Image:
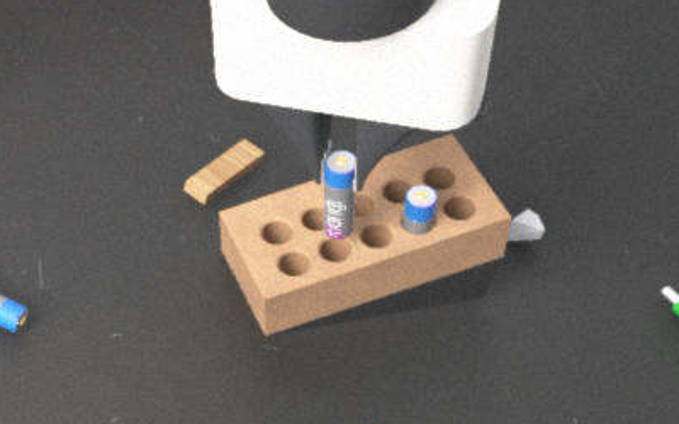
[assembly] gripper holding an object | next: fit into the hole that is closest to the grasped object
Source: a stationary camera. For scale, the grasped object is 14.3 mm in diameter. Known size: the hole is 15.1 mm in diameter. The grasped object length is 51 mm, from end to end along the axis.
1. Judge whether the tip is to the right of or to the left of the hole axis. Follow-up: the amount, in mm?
0.9 mm right
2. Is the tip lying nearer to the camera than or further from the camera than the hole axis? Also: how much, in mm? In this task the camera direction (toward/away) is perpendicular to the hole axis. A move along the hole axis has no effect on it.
3.4 mm further
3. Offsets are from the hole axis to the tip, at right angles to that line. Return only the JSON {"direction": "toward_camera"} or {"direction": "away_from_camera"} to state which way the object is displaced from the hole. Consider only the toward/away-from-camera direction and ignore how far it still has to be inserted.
{"direction": "away_from_camera"}
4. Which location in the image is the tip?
x=338, y=228
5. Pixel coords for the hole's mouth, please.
x=335, y=248
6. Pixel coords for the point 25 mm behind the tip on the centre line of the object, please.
x=339, y=196
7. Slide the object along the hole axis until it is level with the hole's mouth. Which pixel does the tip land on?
x=337, y=243
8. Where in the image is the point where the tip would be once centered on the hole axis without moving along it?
x=336, y=233
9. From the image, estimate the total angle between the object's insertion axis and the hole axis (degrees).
0
